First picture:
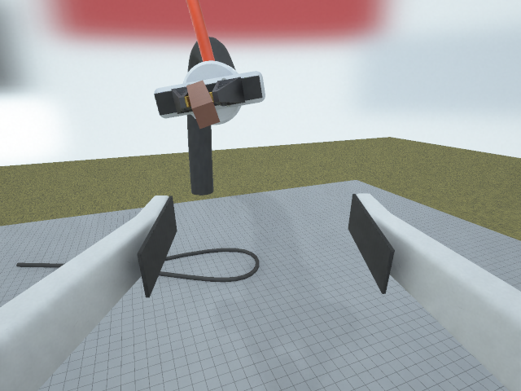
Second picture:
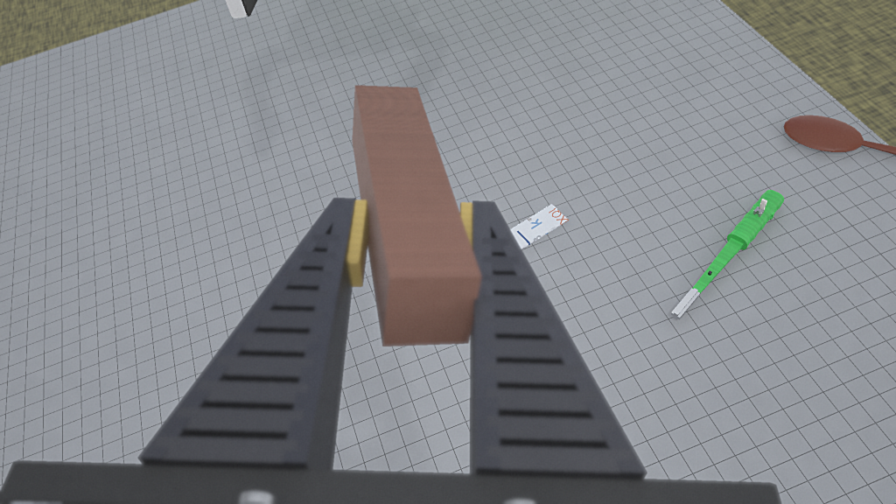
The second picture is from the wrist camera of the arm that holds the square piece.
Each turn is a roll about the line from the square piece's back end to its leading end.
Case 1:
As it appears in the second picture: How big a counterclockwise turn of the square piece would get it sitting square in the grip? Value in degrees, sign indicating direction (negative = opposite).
6

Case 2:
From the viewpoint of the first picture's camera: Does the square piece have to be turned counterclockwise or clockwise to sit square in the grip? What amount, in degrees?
Clockwise, 6 deg

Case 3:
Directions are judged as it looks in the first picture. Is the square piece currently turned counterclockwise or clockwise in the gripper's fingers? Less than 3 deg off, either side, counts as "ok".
Counterclockwise
